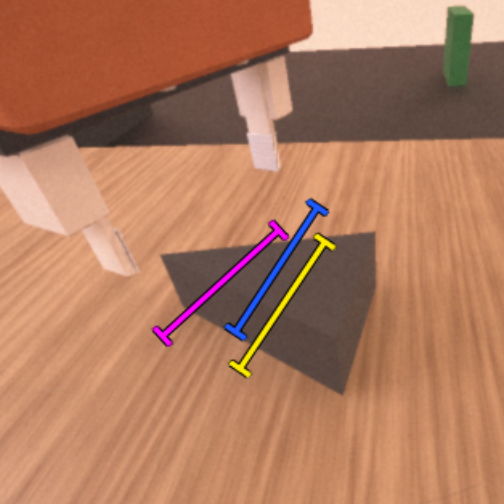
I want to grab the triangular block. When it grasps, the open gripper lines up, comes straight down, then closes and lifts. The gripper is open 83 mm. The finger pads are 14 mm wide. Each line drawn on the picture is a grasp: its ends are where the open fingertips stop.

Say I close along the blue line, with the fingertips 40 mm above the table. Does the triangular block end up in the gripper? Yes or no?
No
